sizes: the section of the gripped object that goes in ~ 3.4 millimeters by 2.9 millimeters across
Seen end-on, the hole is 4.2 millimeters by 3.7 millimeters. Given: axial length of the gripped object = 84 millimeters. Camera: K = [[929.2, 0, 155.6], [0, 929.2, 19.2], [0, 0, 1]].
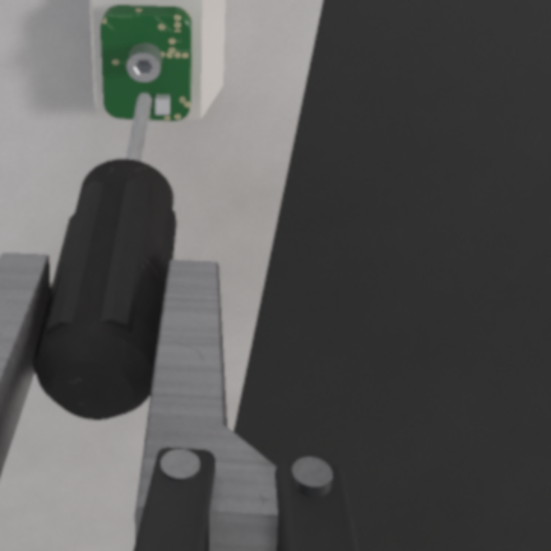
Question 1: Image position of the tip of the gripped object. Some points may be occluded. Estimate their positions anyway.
[144, 98]
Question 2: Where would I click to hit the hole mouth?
[143, 67]
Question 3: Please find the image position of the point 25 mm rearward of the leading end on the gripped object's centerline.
[133, 162]
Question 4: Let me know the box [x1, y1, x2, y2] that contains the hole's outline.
[135, 60, 151, 74]
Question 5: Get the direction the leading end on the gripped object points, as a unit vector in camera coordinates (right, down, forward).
[0.08, -0.45, 0.89]
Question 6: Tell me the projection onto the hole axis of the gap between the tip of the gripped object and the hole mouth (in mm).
9.8
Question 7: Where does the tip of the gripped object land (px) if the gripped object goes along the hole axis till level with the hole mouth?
[148, 76]
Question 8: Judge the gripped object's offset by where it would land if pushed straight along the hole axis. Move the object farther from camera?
No
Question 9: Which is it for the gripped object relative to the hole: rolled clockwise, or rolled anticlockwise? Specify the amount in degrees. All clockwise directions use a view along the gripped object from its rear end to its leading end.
Unclear from this view: probably between 17° clockwise and 13° anticlockwise. A closer look or another angle would help.
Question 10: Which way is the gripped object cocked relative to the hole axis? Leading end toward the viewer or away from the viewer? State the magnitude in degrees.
0°
